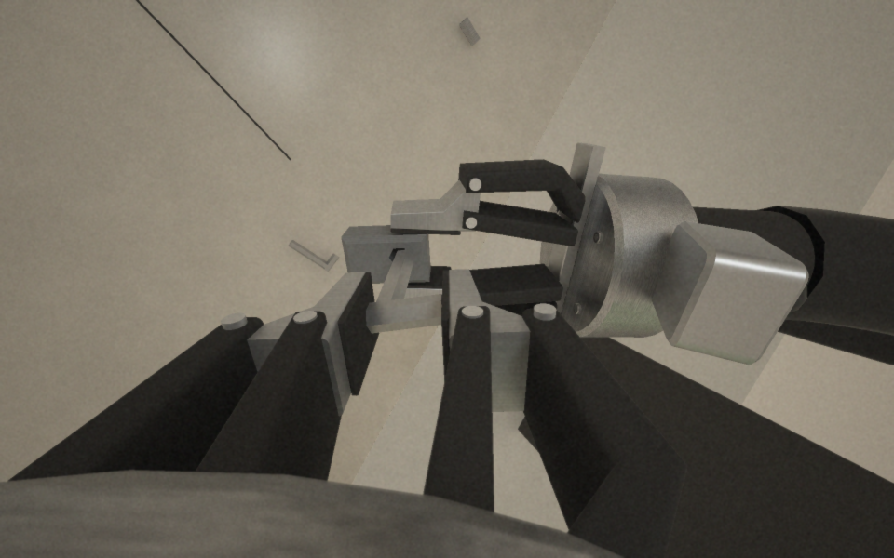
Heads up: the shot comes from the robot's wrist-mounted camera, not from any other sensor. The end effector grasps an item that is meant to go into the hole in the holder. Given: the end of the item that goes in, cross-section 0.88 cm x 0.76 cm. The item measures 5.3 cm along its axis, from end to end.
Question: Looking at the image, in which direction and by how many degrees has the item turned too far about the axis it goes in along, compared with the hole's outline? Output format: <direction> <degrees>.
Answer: counterclockwise 6

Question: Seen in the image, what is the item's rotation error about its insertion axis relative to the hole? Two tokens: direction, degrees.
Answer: anticlockwise 6

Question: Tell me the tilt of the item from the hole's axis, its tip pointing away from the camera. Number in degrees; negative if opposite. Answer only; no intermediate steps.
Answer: 3

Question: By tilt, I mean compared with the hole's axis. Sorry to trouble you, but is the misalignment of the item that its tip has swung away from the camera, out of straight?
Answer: Yes

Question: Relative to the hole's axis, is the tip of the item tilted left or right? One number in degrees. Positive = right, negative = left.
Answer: 1

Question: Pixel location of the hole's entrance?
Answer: (399, 257)

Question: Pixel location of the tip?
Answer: (404, 258)

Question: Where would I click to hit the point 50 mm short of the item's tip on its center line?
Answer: (383, 319)

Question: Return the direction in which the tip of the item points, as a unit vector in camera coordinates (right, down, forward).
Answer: [-0.01, -0.41, 0.91]

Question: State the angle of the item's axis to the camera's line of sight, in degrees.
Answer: 21°

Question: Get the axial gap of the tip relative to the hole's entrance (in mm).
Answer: 0.9 mm

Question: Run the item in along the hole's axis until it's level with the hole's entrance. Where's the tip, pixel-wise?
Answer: (404, 257)
